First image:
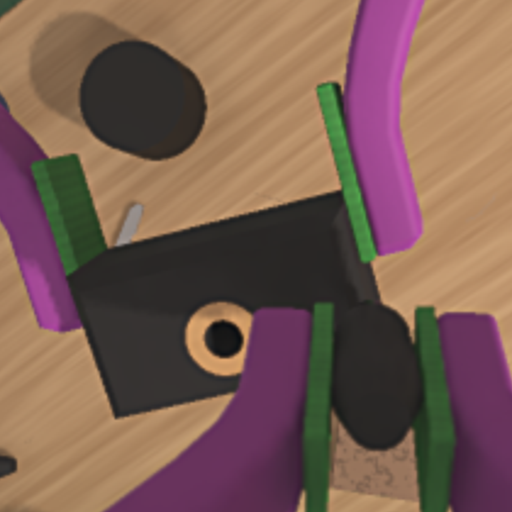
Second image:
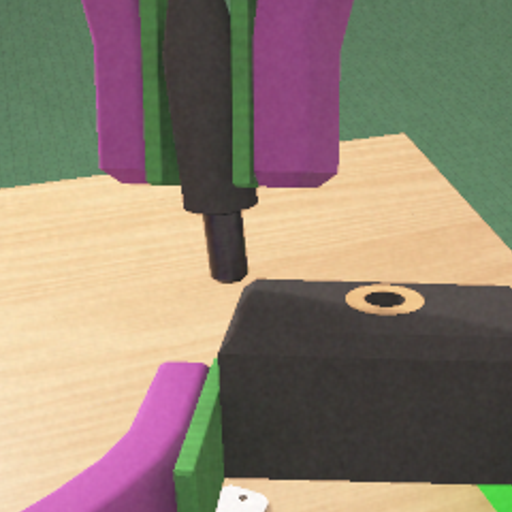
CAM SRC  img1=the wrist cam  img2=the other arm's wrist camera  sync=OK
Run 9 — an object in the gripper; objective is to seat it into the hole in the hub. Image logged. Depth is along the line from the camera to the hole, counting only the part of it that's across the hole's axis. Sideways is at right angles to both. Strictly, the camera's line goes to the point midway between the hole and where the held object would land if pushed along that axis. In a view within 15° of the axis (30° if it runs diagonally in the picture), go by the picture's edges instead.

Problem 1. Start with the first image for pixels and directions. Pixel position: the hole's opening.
(223, 339)
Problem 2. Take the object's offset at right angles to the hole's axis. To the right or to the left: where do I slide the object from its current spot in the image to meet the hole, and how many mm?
To the left, 18.3 mm
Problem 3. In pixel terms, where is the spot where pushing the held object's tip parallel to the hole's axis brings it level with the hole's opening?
(371, 312)
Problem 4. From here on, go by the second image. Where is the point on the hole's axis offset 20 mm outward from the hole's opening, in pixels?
(390, 161)
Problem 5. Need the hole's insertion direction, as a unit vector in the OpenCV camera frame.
[-0.03, 0.91, 0.42]
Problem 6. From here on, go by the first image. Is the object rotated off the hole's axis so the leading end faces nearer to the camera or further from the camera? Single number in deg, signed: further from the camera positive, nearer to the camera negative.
2
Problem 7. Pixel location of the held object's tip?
(370, 316)
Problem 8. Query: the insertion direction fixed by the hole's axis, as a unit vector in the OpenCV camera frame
[0.08, -0.27, 0.96]
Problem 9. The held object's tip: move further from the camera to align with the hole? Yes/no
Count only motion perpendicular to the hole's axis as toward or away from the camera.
yes
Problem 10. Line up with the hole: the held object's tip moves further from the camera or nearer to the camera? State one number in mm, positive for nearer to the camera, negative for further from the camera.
-13.0
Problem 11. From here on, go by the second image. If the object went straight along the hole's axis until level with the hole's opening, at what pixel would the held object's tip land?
(230, 292)
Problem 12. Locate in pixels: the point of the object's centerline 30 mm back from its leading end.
(203, 60)
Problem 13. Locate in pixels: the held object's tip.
(230, 279)
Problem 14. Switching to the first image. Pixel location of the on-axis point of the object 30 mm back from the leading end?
(376, 393)
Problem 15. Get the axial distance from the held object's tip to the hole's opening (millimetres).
2.0 mm
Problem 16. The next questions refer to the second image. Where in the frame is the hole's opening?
(384, 299)
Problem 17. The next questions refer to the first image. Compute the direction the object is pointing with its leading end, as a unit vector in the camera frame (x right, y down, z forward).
[0.01, -0.26, 0.96]
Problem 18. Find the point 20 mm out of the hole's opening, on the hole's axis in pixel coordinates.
(191, 388)
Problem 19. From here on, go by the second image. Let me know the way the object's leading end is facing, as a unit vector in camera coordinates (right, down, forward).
[0.05, 0.91, 0.41]
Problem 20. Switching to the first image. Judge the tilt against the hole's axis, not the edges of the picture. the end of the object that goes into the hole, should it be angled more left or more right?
right
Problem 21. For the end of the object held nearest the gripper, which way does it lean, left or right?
right
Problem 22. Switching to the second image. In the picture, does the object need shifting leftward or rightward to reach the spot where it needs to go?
It needs shifting rightward.
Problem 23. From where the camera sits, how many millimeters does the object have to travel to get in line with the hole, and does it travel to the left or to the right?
22.3 mm, to the right
